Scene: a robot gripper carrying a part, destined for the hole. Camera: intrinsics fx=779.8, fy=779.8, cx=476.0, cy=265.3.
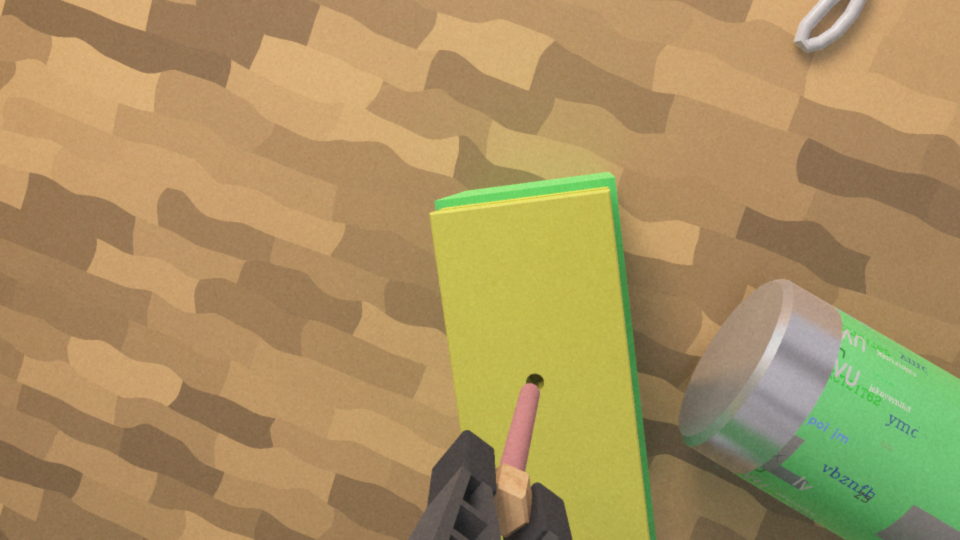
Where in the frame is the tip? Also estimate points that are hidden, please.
[530, 393]
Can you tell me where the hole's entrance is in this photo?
[535, 382]
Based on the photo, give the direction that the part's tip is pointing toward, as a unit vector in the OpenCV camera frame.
[0.14, -0.14, 0.98]
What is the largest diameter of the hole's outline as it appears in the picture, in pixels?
18 px
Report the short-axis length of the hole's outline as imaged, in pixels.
17 px
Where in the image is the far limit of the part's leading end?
[527, 402]
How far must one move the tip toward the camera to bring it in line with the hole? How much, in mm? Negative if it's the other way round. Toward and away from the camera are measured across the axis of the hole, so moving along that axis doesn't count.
-5.9
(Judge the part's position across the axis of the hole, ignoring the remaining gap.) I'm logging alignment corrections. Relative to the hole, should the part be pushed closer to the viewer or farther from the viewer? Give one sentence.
It should be pushed farther from the viewer.
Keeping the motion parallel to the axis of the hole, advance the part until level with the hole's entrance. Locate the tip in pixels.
[538, 358]
